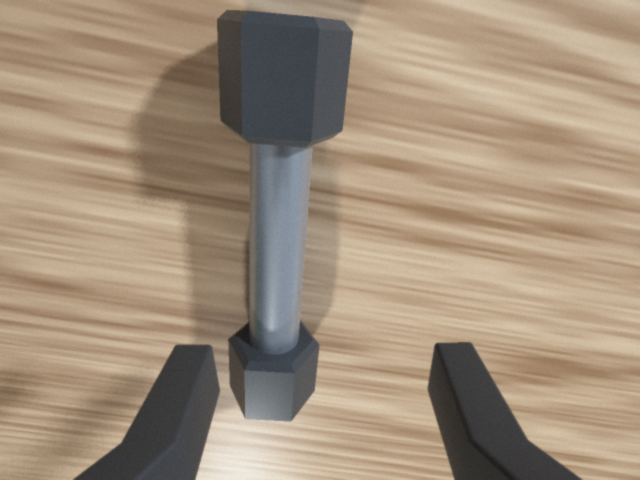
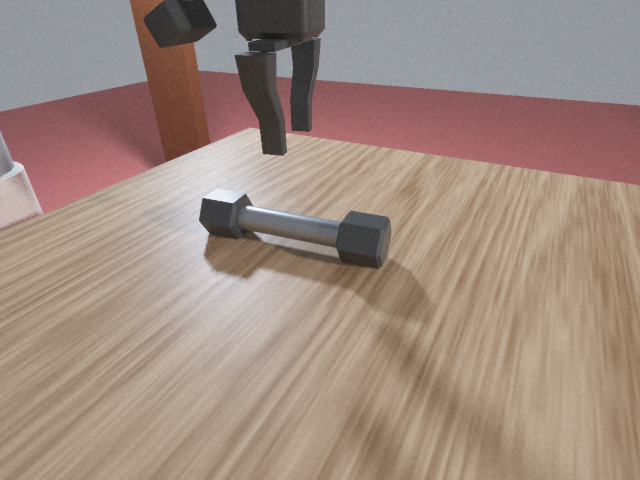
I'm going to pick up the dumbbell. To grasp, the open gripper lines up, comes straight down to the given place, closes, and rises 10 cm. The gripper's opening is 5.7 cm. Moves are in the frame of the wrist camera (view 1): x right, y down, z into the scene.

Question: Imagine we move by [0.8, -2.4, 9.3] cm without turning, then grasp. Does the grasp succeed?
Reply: No.

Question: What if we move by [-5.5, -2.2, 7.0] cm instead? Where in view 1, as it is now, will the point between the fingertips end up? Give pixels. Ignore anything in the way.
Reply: [197, 267]

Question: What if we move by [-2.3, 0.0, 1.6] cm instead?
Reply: [248, 351]

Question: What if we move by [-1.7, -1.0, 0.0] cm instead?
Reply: [260, 330]

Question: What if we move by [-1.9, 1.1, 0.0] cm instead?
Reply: [251, 410]
